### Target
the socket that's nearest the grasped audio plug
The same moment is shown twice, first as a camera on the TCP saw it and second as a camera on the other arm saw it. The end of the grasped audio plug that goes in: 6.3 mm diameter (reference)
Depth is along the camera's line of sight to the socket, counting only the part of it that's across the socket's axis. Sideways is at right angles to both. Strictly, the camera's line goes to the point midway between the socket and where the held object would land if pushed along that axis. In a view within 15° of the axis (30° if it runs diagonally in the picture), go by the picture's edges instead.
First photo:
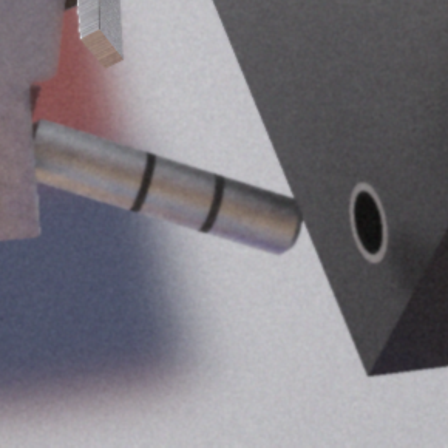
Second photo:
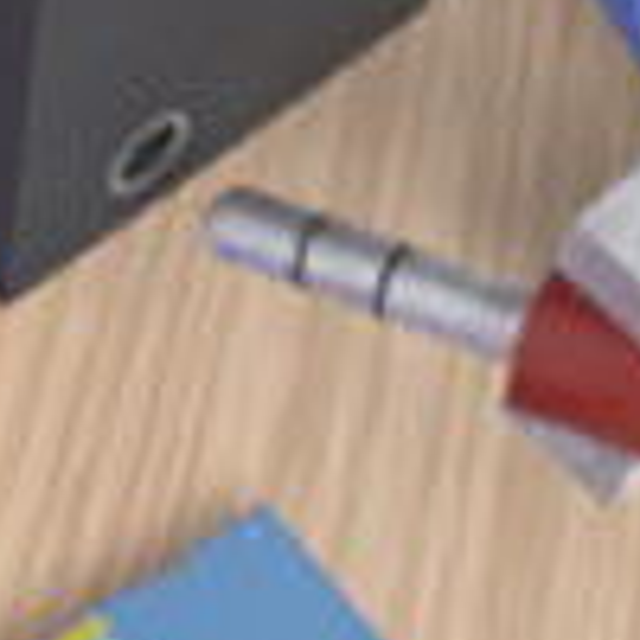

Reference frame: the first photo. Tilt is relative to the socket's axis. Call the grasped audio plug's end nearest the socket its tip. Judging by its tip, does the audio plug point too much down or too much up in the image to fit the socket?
down
